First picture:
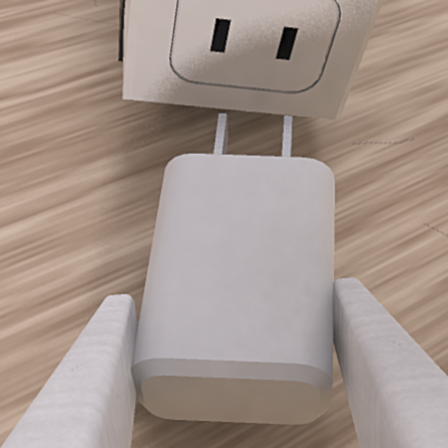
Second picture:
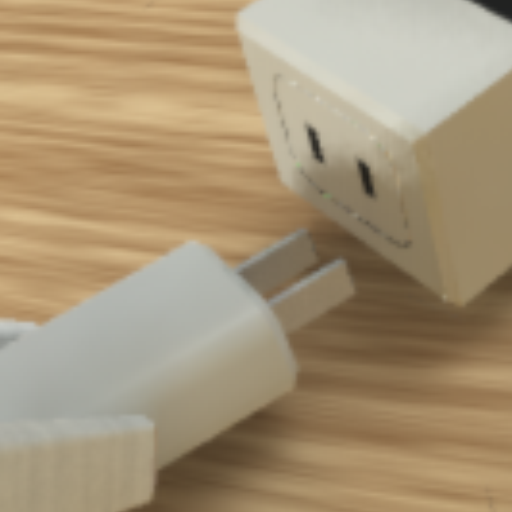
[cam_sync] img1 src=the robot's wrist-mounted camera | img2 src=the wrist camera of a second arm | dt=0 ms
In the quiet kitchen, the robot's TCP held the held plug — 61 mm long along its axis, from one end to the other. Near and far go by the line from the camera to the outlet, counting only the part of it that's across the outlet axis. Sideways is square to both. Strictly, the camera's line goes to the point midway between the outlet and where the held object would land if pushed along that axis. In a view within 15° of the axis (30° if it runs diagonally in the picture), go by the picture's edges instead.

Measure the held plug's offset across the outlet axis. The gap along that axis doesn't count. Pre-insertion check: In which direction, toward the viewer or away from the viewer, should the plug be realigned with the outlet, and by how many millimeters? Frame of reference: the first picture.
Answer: Toward the viewer, 14.3 mm
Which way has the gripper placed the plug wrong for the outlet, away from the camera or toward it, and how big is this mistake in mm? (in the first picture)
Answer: Away from the camera, 14.3 mm.
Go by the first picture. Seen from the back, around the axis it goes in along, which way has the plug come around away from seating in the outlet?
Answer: Counterclockwise
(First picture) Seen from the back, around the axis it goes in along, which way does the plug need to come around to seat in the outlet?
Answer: Clockwise
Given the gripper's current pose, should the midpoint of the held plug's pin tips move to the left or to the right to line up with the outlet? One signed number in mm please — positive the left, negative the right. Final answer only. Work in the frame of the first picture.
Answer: -1.4
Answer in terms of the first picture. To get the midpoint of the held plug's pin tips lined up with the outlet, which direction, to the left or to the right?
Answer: Right
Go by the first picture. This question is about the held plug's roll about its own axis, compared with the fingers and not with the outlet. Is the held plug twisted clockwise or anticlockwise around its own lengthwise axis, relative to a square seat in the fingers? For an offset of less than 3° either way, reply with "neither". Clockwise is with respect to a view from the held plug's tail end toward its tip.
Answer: neither
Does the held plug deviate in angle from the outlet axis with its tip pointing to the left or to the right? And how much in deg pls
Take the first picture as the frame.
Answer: 8° right
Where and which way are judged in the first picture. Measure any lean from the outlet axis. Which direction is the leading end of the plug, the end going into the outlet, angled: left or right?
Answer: right
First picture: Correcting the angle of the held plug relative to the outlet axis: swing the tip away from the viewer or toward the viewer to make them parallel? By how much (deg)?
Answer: 2° toward
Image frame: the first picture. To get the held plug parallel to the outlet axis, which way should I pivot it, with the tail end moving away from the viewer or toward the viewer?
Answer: Away
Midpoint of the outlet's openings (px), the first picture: [253, 39]
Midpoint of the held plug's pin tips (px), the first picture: [255, 125]
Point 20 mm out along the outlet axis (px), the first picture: [262, 115]
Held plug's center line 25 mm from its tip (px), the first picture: [247, 222]
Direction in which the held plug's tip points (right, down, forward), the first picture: [0.04, -0.82, 0.58]
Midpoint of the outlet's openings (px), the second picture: [340, 161]
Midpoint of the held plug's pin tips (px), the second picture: [330, 258]
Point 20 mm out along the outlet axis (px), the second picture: [242, 232]
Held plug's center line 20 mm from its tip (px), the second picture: [225, 321]
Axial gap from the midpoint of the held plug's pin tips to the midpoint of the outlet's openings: 7.8 mm
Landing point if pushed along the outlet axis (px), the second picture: [366, 231]
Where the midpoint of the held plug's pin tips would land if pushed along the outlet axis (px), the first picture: [253, 97]
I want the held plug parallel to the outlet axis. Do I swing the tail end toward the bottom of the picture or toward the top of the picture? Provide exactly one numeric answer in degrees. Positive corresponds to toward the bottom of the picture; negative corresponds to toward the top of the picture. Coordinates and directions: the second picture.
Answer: 6
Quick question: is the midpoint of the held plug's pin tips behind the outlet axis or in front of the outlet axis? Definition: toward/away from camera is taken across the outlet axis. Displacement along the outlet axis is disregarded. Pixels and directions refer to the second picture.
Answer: Behind
